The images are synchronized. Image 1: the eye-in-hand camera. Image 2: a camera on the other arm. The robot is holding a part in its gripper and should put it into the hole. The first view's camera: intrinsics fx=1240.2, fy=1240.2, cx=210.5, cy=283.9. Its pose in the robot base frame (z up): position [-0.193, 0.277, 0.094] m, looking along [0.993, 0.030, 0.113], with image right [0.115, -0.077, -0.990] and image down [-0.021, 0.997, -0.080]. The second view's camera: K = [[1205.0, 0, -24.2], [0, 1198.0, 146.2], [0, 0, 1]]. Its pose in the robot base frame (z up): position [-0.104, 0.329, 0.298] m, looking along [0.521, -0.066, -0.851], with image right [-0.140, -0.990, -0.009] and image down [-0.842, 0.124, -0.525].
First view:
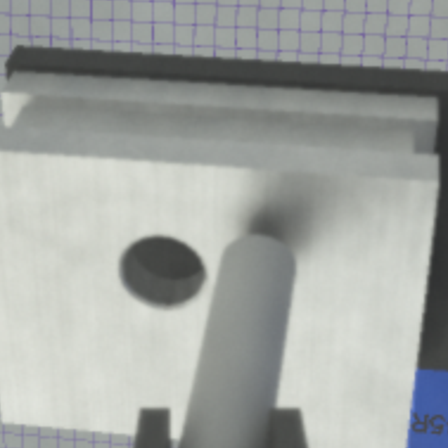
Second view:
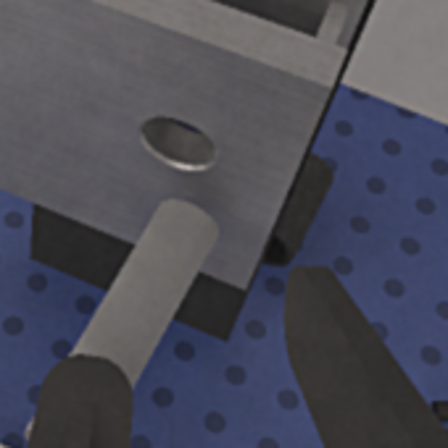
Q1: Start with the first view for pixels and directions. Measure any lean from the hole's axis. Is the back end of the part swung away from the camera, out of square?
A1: Yes
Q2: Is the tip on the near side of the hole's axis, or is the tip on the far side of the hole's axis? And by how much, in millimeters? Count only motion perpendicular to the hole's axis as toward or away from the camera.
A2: 9 mm to the near side
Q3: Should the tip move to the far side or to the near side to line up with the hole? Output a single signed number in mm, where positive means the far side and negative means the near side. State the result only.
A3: 9
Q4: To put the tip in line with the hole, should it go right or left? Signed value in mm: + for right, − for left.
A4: -14
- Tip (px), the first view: [258, 265]
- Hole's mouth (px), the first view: [162, 273]
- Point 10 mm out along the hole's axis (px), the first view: [151, 311]
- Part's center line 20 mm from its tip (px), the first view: [241, 357]
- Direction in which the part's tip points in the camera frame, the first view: [0.15, -0.64, 0.75]
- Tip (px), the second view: [188, 220]
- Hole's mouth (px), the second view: [177, 144]
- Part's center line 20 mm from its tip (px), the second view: [137, 308]
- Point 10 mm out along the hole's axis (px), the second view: [156, 190]
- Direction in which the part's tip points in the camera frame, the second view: [0.51, -0.73, 0.45]
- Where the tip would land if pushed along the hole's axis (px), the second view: [197, 201]
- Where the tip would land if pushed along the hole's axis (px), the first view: [261, 248]
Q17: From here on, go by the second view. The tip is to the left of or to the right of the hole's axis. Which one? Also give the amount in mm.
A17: 7 mm right
